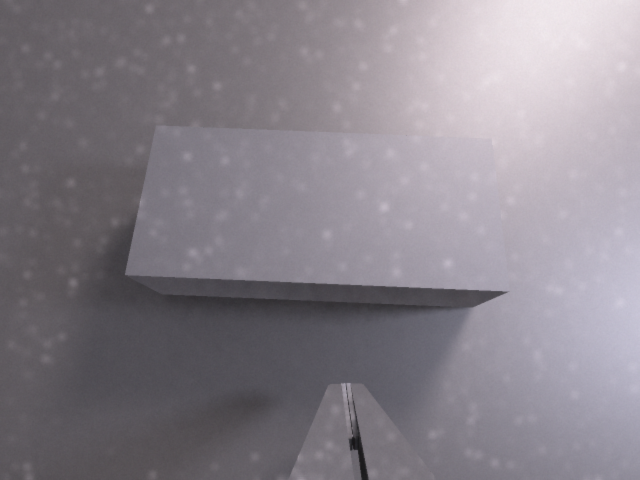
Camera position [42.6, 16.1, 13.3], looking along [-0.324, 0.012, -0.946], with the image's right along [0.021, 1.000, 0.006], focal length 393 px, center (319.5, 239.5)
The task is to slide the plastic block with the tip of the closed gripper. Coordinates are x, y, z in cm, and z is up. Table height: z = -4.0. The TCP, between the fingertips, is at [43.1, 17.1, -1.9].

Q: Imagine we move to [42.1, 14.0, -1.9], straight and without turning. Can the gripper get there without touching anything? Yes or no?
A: Yes
